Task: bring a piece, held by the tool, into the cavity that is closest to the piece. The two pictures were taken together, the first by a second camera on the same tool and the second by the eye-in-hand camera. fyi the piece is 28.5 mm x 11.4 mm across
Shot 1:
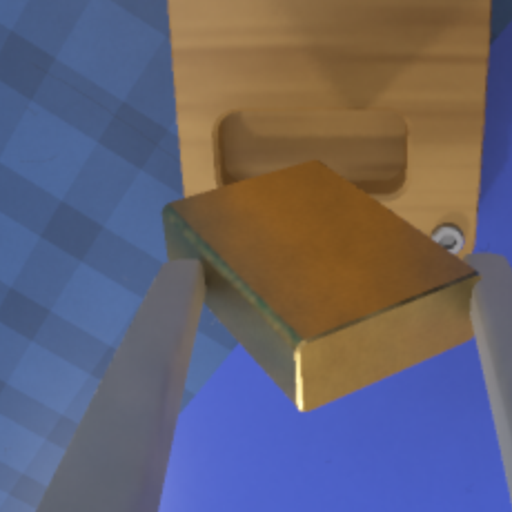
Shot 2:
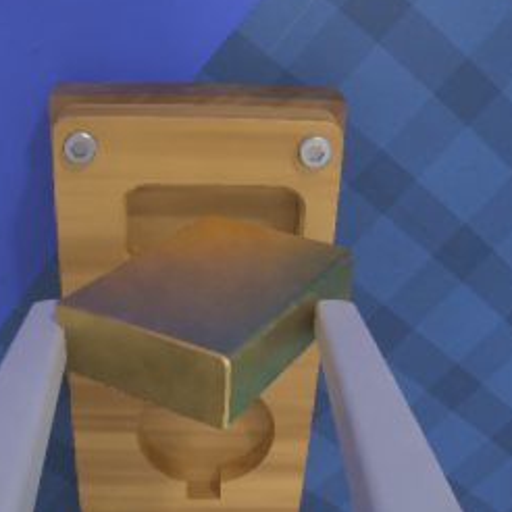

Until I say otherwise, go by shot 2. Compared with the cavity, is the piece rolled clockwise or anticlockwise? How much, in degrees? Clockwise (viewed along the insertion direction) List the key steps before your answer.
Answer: Across its leading end, its midline runs from (207, 242) to (350, 280)
Matched to the cavity, that would run from (207, 241) to (350, 281)
So it's rolled about 1° anticlockwise
Answer: anticlockwise, 1°

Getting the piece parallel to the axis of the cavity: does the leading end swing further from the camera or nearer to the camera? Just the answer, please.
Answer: nearer

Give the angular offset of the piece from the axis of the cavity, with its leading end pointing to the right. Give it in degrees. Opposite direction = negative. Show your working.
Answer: Leading end at (276, 260)
30 mm back along its center line: (179, 331)
If it were straight, that would be at (295, 357)
The difference has a component of 112.0 px to the left
At about 7.1 px/mm, that's 112.0 / 7.1 = 15.8 mm
Its back end leans asin(15.8 / 30) = 32° that way, so its leading end points to the right
Answer: 32

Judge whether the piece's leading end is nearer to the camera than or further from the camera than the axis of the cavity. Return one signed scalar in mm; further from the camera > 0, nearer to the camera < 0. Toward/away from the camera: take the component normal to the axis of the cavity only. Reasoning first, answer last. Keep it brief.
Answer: Shot 2: leading end at (276, 260), cavity at (212, 228)
Shot 1: leading end at (245, 210), cavity at (312, 155)
Let g be the gap along the axis, d the offset away from shot 2's camera, and s the offset to the right in shot 2
s ≈ 10.7 mm
In shot 2 it looks 5.9 mm out along the axis: 0.42 g + 0.91 d - 0.08 s = 5.9
In shot 1 it looks 9.4 mm out along the axis: 0.39 g - 0.9 d + 0.21 s = 9.4
Solving: g = 17.2 mm, d = -0.5 mm
Answer: -0.5
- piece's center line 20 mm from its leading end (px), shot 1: (309, 267)
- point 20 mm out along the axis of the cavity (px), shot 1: (309, 205)
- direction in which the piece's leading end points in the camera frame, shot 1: [-0.54, -0.47, 0.70]
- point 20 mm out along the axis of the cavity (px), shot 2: (215, 277)
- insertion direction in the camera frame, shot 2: [0.00, -0.53, 0.85]
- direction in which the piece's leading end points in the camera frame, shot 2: [0.54, -0.41, 0.74]
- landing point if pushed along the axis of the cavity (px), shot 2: (267, 219)
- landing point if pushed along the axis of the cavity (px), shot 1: (254, 167)

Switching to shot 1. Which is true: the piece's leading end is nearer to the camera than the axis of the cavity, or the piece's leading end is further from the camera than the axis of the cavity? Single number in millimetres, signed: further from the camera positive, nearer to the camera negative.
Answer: 3.7

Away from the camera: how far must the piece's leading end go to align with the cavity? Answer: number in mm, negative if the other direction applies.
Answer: -3.7

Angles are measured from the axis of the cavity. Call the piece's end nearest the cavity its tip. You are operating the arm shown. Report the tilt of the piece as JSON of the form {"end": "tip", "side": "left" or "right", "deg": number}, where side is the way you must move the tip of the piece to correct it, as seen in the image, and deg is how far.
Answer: {"end": "tip", "side": "right", "deg": 33}

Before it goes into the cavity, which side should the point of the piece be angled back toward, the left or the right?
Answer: It should be angled back toward the right.
